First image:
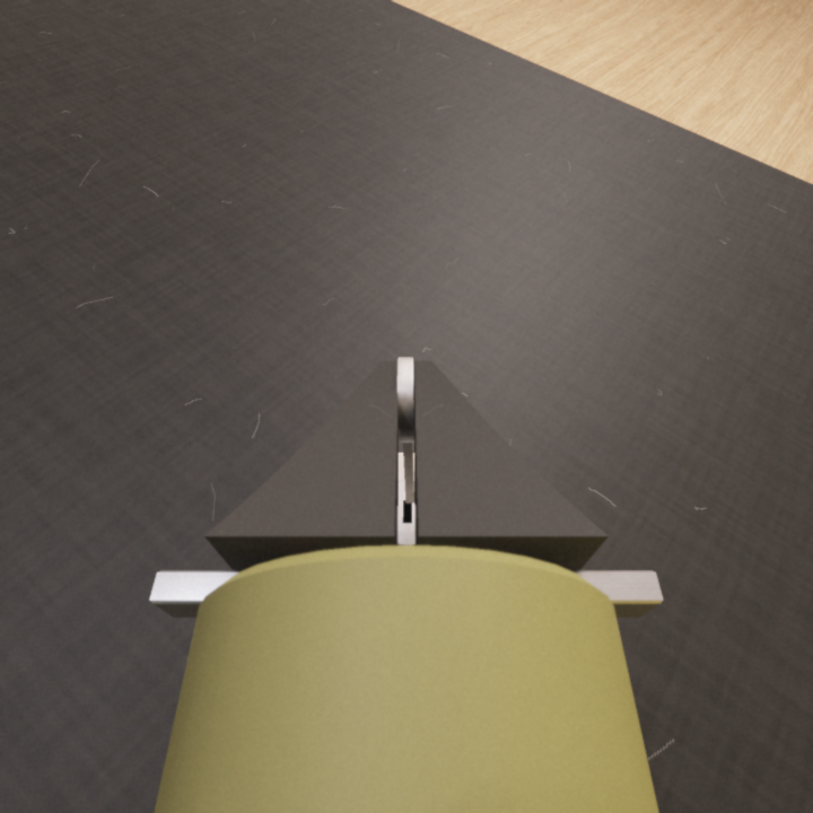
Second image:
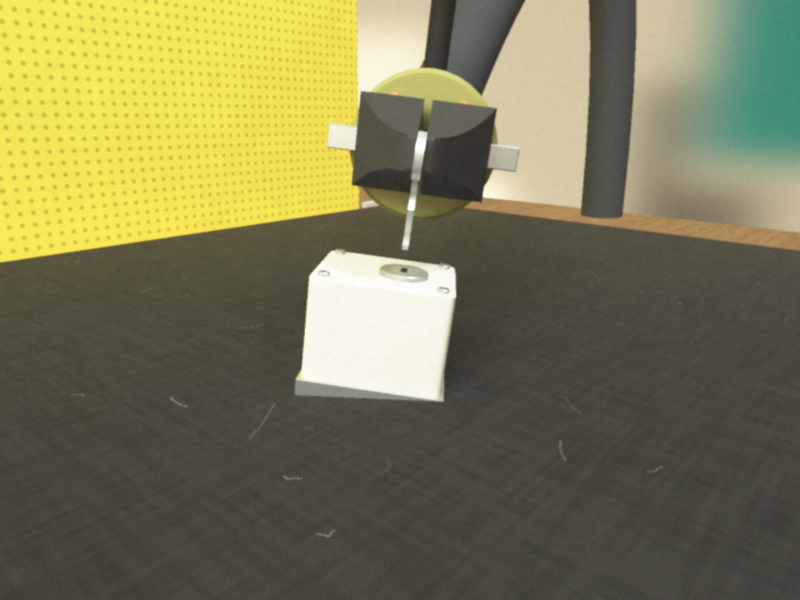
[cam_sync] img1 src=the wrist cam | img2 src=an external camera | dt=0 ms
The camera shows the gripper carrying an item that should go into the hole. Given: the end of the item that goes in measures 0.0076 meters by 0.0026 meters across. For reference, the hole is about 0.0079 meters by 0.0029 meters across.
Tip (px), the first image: (410, 498)
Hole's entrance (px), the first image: (407, 511)
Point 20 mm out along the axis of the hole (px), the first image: (407, 482)
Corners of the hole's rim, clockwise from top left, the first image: (403, 500), (412, 500), (411, 523), (402, 523)
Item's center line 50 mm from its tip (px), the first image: (405, 375)
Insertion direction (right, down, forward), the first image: [0.00, 0.58, 0.82]
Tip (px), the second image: (405, 248)
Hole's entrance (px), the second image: (404, 270)
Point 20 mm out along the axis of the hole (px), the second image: (409, 226)
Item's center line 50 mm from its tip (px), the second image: (422, 136)
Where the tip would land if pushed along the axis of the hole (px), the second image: (402, 269)
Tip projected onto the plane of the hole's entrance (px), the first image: (410, 511)
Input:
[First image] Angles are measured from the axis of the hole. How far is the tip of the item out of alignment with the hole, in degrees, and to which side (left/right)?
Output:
1.6 degrees, right
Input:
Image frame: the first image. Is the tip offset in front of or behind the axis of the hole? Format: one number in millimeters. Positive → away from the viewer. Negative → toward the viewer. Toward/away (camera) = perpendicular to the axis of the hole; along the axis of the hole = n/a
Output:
0.0
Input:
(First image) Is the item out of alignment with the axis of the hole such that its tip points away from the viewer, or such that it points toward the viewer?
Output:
Toward
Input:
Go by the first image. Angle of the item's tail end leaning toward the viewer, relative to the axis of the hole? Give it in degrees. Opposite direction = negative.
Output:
-9.3
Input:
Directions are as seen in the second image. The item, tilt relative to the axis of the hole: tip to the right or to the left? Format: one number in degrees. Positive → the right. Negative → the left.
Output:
-1.3
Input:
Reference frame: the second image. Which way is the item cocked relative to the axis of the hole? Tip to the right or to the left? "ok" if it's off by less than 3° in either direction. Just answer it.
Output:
ok
